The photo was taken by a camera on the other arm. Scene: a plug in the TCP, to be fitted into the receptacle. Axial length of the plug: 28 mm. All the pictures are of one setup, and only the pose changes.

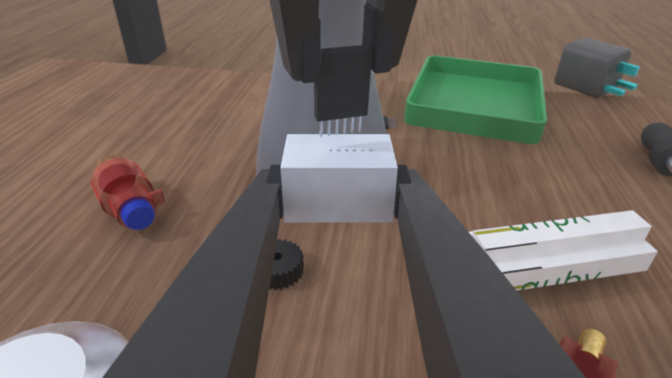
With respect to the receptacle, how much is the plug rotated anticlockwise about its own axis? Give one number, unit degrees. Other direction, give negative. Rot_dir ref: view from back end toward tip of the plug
17

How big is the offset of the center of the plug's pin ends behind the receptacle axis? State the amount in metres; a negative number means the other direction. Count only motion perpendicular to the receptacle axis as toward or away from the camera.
0.004

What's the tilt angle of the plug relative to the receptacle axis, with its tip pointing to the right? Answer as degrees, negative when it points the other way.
-1

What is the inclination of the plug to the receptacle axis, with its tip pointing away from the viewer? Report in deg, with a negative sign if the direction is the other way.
5

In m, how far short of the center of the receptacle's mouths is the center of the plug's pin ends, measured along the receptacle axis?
0.004 m

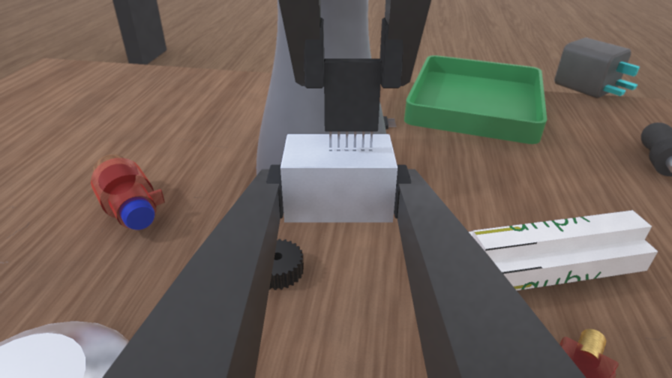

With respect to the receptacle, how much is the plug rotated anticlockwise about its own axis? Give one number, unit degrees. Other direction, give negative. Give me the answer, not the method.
0

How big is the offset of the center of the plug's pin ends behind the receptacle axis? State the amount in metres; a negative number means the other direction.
0.000

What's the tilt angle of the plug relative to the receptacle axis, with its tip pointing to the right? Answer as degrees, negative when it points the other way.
0

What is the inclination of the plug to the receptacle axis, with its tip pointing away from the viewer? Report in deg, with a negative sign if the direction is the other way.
0

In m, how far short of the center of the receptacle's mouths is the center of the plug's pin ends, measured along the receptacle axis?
0.001 m

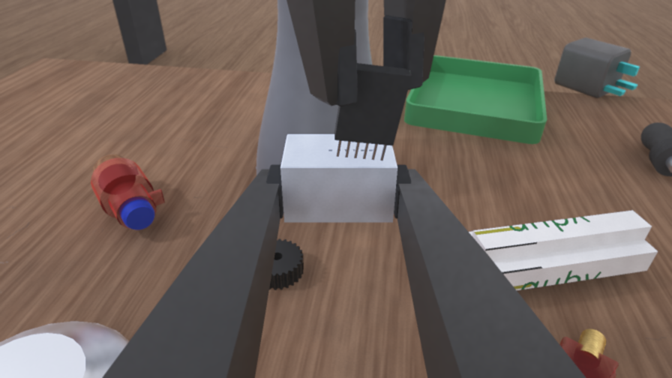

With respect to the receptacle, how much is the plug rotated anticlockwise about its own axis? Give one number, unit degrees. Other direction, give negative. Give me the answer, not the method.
2

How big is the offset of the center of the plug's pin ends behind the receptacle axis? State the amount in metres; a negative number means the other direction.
-0.014

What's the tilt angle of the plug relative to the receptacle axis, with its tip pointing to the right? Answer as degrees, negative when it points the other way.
-8

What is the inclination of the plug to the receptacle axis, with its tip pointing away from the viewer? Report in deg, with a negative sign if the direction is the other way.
8

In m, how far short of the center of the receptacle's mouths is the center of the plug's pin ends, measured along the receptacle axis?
0.005 m

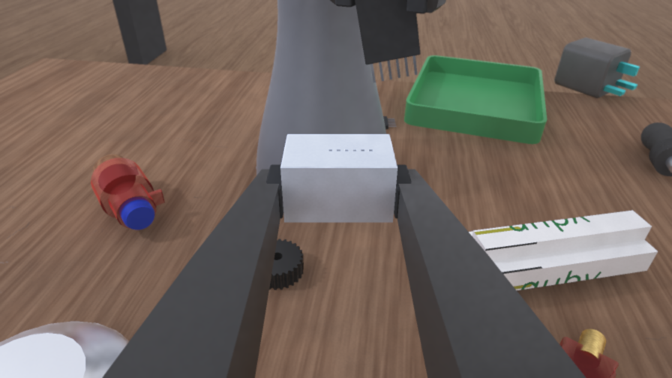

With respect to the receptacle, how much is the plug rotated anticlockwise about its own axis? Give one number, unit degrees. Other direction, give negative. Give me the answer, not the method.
-2

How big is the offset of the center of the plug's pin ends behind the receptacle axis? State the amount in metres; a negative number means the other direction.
0.008

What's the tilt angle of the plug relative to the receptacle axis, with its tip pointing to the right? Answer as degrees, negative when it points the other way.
11

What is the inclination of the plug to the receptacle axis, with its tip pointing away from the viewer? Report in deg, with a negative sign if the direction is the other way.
0

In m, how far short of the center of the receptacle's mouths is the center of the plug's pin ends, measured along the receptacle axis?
0.021 m

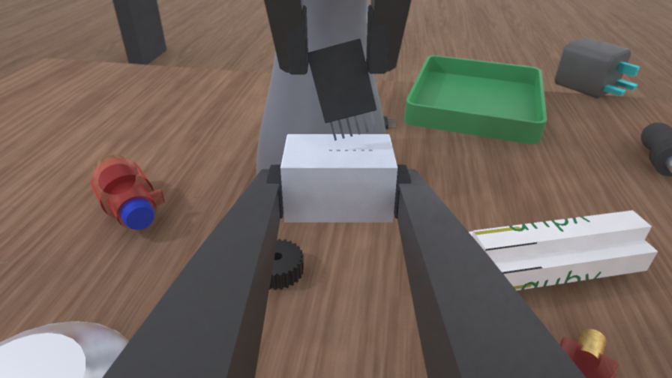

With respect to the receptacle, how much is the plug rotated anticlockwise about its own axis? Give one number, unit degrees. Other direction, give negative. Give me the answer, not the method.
1

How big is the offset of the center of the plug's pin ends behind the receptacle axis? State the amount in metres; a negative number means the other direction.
0.001

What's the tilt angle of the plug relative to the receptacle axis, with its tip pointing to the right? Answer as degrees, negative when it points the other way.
15

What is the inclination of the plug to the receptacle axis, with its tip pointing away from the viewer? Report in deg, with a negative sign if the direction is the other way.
-14

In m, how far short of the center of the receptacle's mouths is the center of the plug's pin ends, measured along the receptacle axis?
0.005 m

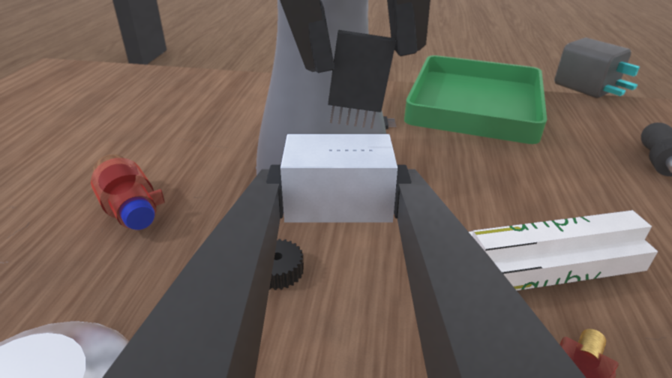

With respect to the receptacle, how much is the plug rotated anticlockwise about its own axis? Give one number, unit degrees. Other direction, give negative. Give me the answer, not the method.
-1

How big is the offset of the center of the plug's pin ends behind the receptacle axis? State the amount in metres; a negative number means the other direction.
0.002

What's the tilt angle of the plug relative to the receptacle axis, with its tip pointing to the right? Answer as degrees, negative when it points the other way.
-8

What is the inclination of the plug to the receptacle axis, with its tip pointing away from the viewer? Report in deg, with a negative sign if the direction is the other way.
0

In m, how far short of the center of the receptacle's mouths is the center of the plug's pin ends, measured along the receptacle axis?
0.008 m

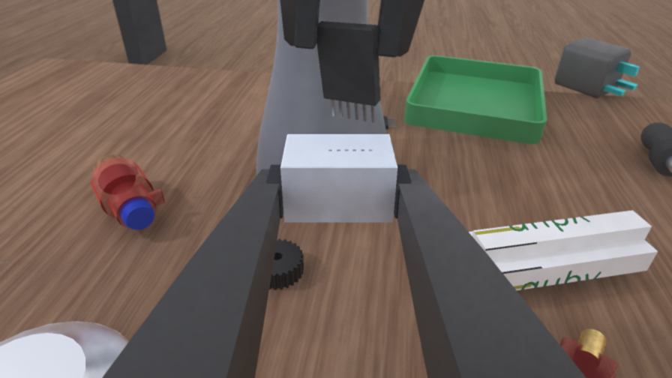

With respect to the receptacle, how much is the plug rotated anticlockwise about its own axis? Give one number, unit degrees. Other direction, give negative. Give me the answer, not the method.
-27

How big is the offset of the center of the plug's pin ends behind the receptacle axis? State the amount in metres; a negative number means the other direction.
-0.004

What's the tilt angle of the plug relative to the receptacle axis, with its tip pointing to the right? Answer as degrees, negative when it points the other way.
5

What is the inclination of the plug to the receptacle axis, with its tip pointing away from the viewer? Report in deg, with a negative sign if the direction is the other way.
7

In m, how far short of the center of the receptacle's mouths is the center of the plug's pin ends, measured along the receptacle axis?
0.012 m
